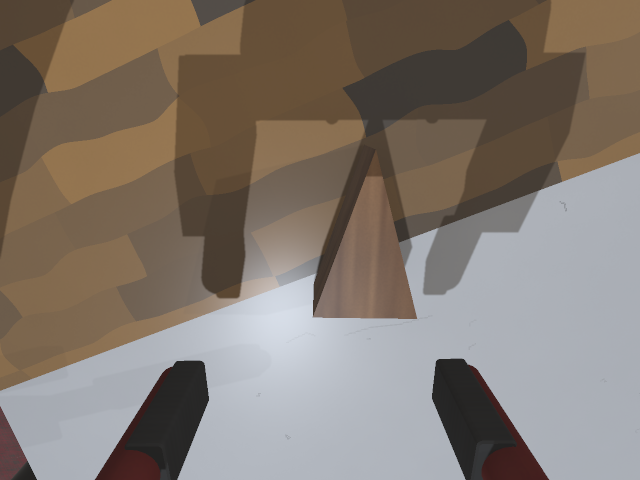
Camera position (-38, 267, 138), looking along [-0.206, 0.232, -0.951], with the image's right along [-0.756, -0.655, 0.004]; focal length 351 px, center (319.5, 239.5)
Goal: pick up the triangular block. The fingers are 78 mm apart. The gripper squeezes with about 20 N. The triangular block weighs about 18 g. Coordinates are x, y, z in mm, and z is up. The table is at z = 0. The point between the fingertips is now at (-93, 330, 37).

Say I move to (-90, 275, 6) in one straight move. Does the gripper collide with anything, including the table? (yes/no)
no

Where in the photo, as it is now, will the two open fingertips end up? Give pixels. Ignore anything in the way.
(308, 233) and (506, 232)

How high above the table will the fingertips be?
6 mm

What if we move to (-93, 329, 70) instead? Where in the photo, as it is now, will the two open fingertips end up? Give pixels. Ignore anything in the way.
(172, 464) and (475, 462)
